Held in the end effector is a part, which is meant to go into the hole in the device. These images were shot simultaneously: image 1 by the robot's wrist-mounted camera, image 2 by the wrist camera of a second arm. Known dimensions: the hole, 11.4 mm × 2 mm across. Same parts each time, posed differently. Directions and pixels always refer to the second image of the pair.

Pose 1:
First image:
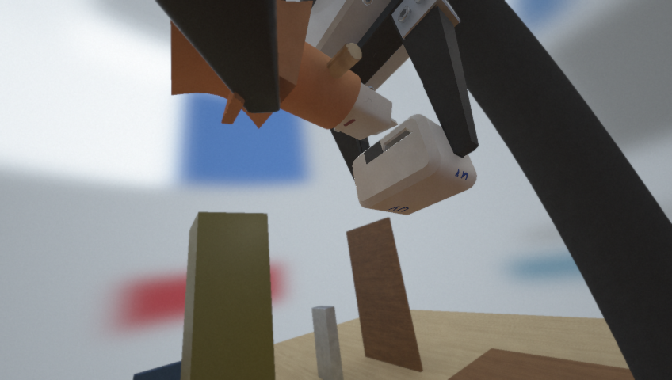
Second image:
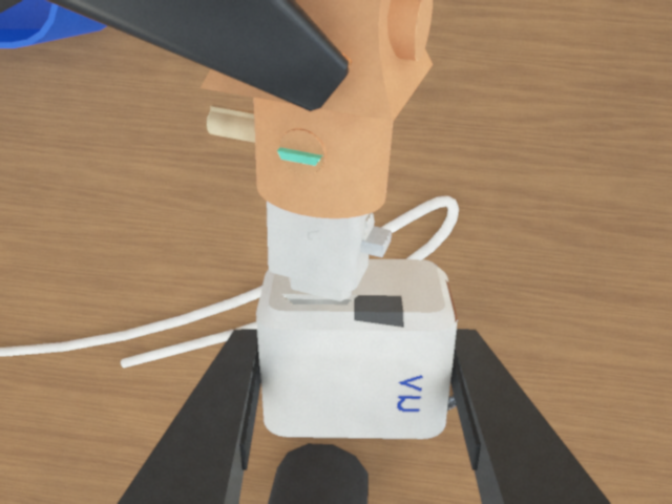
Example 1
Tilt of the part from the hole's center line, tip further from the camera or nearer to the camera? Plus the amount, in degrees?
Further, 6°

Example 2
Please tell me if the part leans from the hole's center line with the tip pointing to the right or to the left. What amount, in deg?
Left, 2°
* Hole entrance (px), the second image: [319, 299]
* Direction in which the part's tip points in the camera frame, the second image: [-0.04, 0.82, 0.57]

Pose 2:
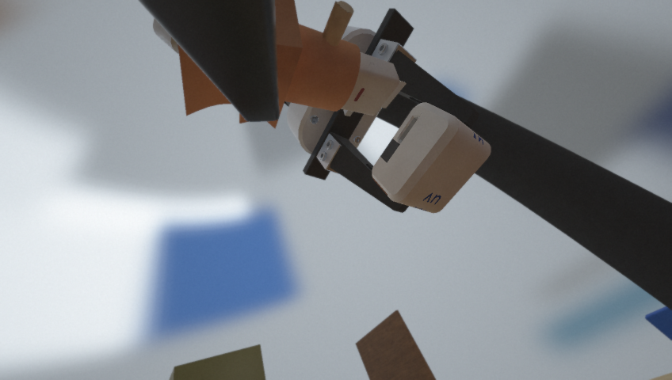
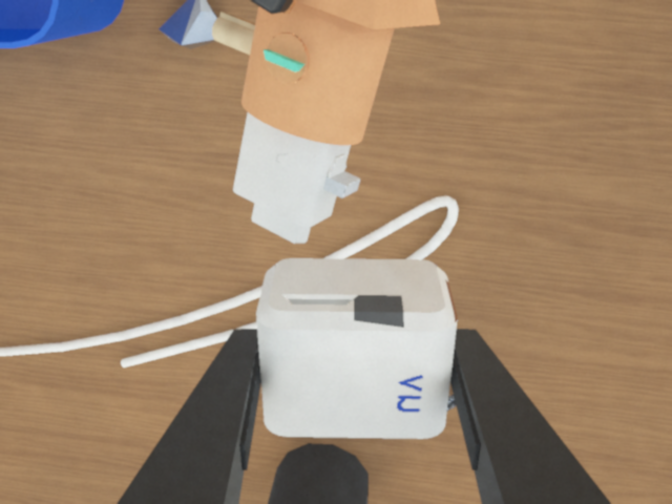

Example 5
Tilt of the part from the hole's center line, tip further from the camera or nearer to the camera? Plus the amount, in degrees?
Further, 2°

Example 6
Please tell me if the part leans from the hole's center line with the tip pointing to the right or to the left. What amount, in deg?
Left, 14°
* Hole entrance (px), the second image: [319, 299]
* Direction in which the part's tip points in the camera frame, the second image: [-0.25, 0.84, 0.48]
